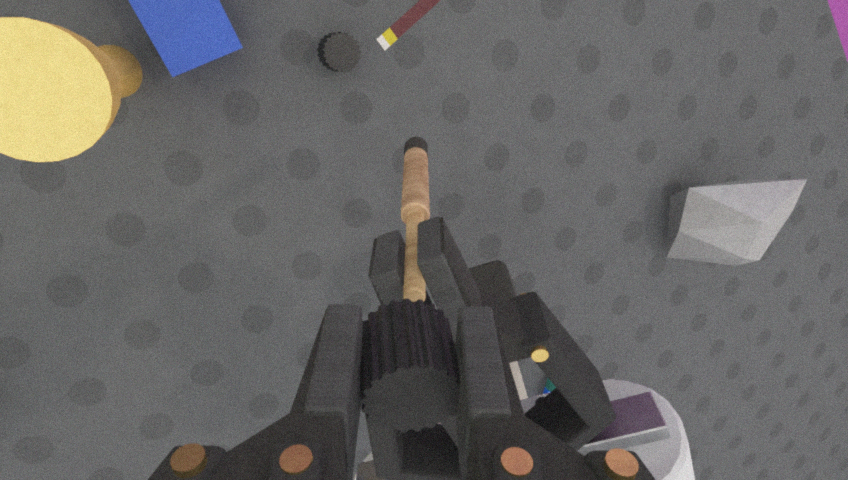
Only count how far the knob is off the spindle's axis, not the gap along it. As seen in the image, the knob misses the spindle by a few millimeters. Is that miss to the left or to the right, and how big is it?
To the left, 2.0 mm

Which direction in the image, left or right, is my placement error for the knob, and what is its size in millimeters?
Left, 2.0 mm

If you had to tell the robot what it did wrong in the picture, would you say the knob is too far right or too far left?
I'd say it's too far left.

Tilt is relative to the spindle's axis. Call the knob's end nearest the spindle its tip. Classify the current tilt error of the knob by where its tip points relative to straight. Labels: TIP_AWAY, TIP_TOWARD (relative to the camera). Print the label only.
TIP_TOWARD

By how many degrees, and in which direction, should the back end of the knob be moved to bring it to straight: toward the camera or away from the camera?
3.8°, toward the camera

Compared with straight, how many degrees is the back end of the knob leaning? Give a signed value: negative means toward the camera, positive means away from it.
+3.8°

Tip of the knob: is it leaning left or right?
Left.

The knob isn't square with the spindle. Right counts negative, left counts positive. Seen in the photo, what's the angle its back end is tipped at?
-6.1°

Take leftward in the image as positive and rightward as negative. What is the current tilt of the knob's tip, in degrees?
6.1°
